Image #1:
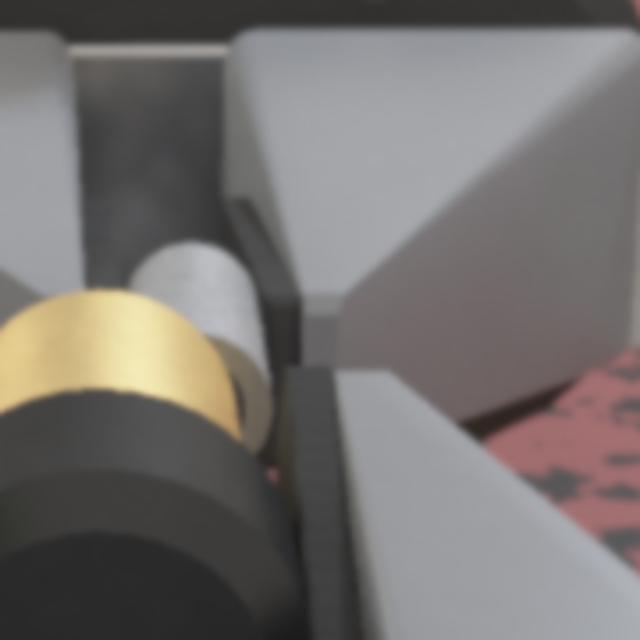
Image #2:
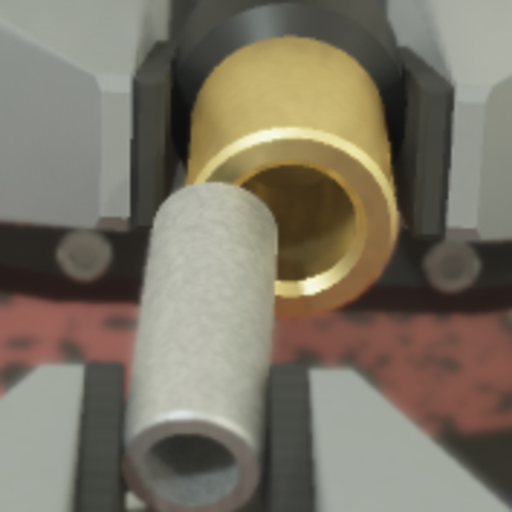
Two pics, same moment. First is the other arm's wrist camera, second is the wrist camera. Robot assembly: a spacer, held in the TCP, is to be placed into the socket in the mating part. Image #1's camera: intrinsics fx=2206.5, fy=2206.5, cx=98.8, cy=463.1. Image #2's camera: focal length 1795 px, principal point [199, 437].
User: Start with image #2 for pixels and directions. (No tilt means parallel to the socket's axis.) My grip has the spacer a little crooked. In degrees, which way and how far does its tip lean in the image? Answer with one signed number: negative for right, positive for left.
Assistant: -2°
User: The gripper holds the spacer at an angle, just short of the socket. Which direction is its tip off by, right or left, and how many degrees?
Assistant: Right, 2 degrees
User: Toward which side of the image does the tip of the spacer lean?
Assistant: Right
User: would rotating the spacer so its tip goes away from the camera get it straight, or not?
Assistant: yes
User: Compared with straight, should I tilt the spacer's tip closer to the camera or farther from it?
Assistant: Farther from the camera.
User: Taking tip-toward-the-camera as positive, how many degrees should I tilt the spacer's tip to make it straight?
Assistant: -7 degrees
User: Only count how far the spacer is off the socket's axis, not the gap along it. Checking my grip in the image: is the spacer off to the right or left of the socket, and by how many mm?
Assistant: Left, 4.3 mm
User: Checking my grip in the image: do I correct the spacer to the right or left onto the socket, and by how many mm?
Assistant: Right, 4.3 mm
